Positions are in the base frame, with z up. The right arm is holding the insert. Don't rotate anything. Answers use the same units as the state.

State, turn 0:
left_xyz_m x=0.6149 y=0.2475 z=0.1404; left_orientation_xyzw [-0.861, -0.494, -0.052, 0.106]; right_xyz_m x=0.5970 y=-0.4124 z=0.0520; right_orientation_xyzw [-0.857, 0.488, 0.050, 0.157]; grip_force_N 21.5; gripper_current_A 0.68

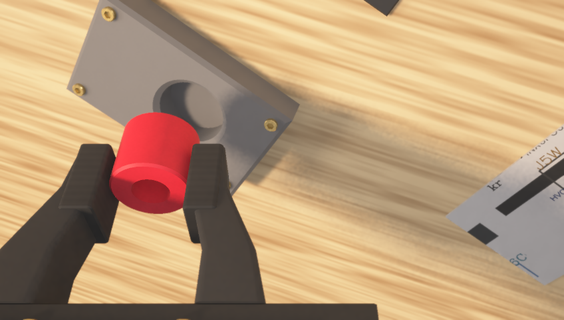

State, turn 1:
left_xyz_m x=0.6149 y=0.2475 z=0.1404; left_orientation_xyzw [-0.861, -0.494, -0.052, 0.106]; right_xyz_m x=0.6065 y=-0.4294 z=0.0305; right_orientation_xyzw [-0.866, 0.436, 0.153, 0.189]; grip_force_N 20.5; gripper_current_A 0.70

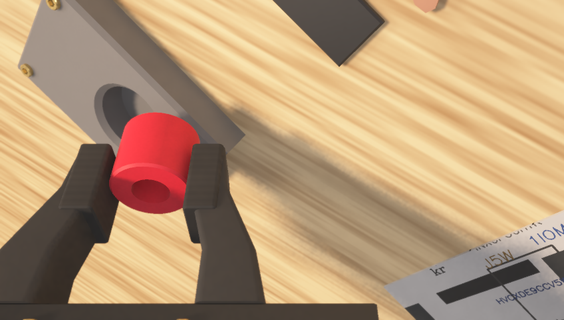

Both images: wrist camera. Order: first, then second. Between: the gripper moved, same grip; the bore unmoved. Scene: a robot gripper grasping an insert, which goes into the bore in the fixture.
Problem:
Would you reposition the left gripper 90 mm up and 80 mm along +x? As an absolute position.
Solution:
x=0.6949 y=0.2475 z=0.2304
